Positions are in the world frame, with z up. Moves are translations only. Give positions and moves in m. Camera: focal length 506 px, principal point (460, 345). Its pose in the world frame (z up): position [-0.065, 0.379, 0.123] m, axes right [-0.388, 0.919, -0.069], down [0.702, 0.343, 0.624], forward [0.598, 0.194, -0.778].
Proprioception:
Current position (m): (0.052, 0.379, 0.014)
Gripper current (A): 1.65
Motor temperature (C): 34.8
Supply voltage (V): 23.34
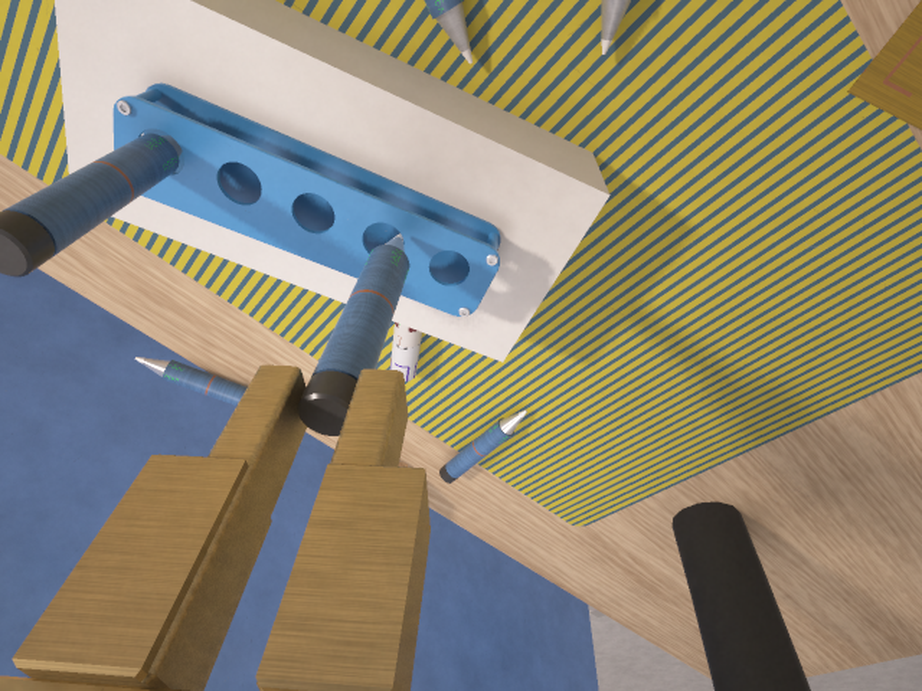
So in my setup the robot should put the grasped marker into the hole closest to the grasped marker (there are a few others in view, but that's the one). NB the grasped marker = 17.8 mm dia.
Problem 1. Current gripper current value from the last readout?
1.65 A
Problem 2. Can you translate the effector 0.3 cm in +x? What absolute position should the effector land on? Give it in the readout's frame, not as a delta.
(0.055, 0.379, 0.014)
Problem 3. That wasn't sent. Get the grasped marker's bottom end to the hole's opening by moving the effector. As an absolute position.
(0.061, 0.373, 0.010)
